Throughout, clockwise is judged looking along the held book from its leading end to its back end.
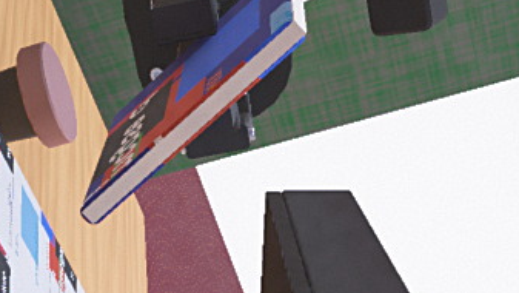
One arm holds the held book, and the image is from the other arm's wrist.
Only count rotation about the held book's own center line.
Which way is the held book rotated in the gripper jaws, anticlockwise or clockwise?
Anticlockwise
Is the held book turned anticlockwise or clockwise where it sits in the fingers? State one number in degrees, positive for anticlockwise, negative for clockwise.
31.9
